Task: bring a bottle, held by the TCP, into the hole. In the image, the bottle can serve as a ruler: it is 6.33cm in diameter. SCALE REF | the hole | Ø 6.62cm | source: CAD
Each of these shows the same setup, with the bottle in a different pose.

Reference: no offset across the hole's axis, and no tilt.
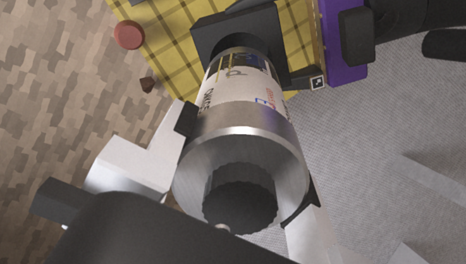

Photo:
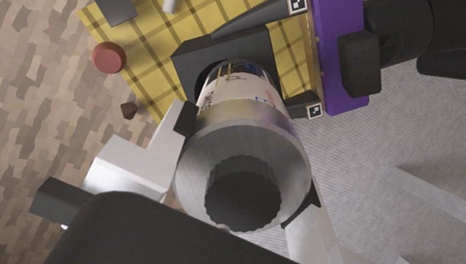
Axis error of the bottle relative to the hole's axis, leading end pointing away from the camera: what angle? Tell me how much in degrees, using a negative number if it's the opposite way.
+3

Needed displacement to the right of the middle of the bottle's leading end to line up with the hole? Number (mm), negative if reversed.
-8.3

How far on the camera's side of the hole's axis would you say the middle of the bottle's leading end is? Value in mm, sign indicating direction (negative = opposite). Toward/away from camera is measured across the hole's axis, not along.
+3.8
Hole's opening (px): (229, 94)
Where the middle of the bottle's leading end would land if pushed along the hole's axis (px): (238, 90)

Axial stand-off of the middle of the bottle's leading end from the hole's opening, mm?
Hard to tell from this far: probably 0 to 15 mm. A closer look would settle it.

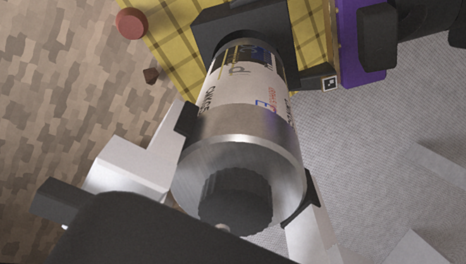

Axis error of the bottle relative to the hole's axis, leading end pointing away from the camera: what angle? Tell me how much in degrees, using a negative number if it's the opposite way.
0

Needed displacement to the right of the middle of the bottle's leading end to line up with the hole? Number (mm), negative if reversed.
-1.7

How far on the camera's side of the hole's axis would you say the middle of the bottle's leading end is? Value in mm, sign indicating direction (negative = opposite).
+3.0
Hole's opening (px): (246, 64)
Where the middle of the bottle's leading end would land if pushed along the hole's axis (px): (248, 61)

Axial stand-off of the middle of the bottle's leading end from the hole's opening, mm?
Hard to tell from this far: probably 8 to 36 mm. A closer look would settle it.

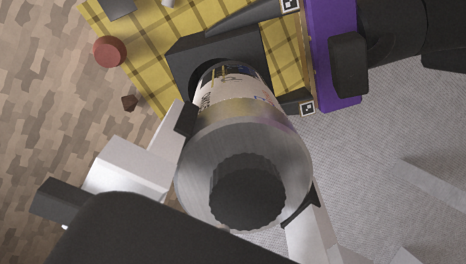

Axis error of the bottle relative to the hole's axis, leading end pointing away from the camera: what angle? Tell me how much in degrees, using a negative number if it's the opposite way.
+7

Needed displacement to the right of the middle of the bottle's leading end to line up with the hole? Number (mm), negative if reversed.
-8.6

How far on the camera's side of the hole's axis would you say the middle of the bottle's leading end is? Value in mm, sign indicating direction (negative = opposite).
+3.9
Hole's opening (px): (222, 92)
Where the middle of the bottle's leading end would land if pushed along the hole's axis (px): (232, 89)
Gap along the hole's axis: 13.9 mm

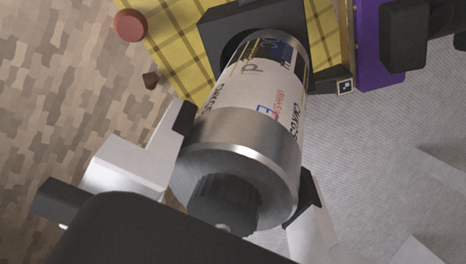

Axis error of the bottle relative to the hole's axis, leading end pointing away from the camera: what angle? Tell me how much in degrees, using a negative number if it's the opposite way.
-5

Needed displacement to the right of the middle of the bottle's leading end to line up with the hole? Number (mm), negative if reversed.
-12.0

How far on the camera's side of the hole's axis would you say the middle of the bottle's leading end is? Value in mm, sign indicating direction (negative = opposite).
+3.1
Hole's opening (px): (256, 66)
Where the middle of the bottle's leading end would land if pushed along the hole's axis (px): (270, 61)
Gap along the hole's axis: 9.9 mm

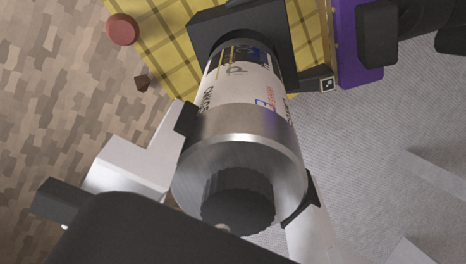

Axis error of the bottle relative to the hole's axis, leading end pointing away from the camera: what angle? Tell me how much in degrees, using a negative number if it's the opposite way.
-2

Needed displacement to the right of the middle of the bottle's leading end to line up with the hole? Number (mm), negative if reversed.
+0.5

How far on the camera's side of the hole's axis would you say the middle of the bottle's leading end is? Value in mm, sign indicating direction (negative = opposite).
-0.5
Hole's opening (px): (243, 65)
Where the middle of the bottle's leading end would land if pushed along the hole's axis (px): (243, 66)

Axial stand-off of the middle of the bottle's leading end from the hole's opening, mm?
Hard to tell from this far: probably 2 to 28 mm. A closer look would settle it.

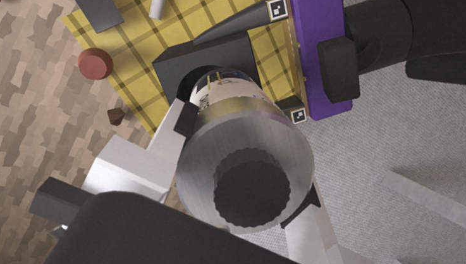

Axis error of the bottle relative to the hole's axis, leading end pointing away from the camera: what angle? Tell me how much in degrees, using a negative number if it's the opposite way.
+7

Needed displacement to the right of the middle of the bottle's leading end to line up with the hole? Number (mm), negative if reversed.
-12.1

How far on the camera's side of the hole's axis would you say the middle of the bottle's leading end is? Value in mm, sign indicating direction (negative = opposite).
+1.8
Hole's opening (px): (212, 100)
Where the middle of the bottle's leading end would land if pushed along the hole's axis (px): (225, 99)

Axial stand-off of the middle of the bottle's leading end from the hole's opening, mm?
Hard to tell from this far: probably 0 to 15 mm. A closer look would settle it.
